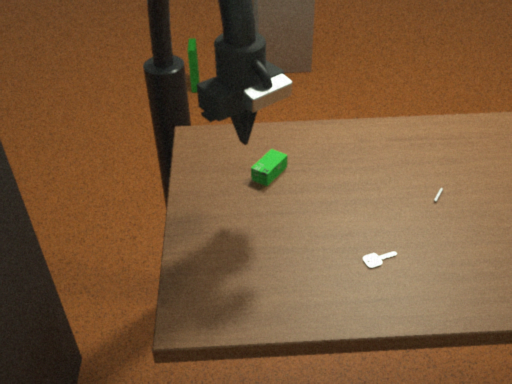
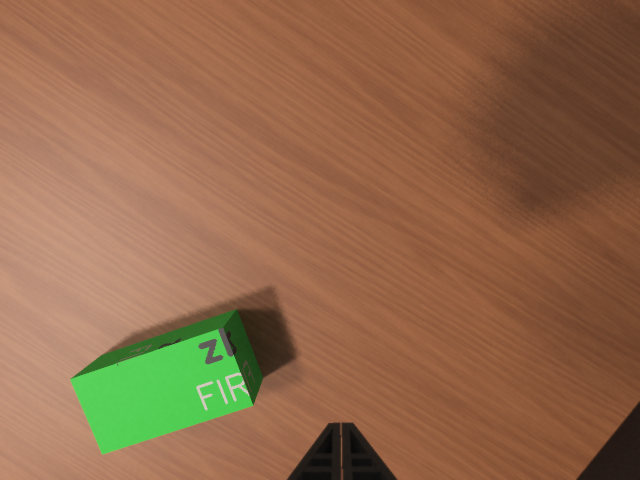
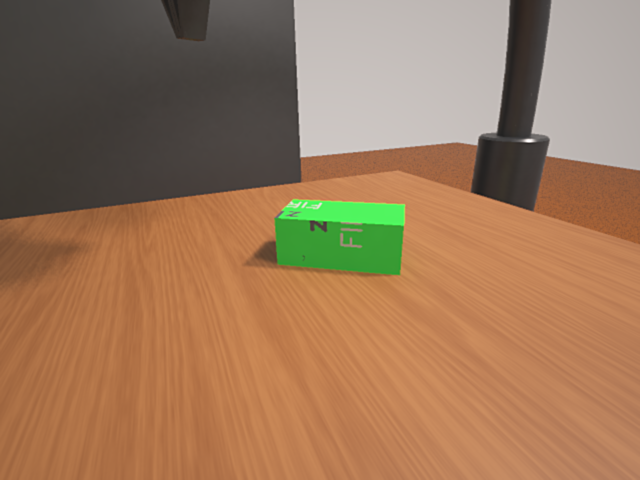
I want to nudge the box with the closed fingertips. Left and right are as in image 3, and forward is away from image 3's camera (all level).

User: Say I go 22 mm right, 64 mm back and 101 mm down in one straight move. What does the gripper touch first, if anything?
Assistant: Nothing
